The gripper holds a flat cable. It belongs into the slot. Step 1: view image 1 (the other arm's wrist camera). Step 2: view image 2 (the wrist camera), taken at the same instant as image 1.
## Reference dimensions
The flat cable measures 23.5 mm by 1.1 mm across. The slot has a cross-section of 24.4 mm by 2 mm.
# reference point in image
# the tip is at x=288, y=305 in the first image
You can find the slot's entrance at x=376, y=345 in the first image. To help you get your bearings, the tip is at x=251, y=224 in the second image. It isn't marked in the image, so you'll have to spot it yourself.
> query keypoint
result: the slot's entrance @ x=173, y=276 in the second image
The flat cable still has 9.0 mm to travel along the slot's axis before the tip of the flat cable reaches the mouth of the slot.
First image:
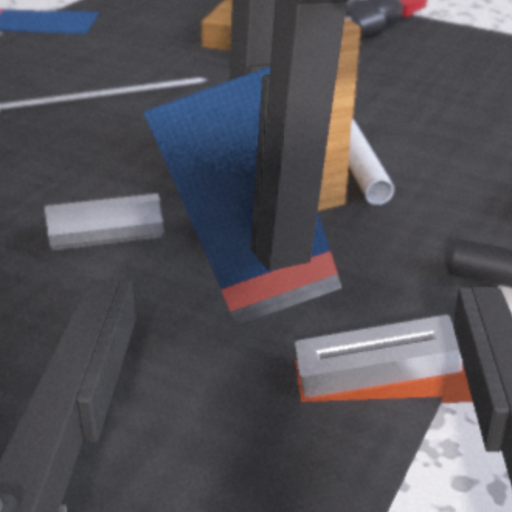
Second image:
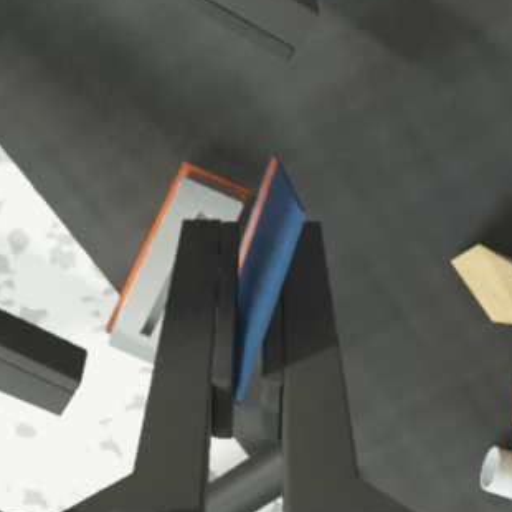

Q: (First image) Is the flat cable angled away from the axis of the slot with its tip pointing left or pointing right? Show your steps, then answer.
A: Tip at x=288, y=305
50 mm back along its center line: x=210, y=95
If it were straight, that would be at x=245, y=86
The difference has a component of 35.7 px left
At about 5.76 px/mm, that's 35.7 / 5.76 = 6.2 mm
Its back end leans asin(6.2 / 50) = 7° that way, so its tip points right
Answer: right

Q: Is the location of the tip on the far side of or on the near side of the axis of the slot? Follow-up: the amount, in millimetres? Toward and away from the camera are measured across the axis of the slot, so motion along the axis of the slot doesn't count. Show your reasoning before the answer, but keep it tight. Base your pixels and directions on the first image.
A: The first image: tip at x=288, y=305, slot at x=376, y=345
The second image: tip at x=251, y=224, slot at x=173, y=276
Let g be the gap along the axis, d the offset away from the first image's camera, and s the offset to the right in the first image
s ≈ -16.9 mm
In the first image it looks 10.3 mm out along the axis: 0.73 g + 0.69 d + 0.05 s = 10.3
In the second image it looks 10.4 mm across the axis (right is positive): 0.97 d - 0.24 s = 10.4
Solving: g = 9.1 mm, d = 6.5 mm
Answer: 6.5 mm to the far side

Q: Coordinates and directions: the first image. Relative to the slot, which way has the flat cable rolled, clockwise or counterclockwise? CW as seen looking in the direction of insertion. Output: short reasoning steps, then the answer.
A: Across its tip, its midline runs from x=236, y=323 to x=341, y=286
Matched to the slot, that would run from x=235, y=319 to x=342, y=290
So it's rolled about 6° counterclockwise
Answer: counterclockwise

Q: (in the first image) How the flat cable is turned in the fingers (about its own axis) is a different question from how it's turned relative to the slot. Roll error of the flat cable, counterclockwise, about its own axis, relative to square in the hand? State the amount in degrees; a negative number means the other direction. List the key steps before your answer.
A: Across its tip, its midline runs from x=236, y=323 to x=341, y=286
Square in the fingers, that would run from x=240, y=333 to x=334, y=277
So it's rolled about 17° clockwise
Answer: -17
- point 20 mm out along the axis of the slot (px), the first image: x=367, y=270
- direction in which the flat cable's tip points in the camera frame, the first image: [0.28, 0.74, 0.61]
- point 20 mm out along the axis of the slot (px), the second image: x=163, y=321
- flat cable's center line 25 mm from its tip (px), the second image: x=259, y=258
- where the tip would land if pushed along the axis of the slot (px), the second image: x=252, y=208
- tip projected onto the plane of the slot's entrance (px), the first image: x=294, y=336
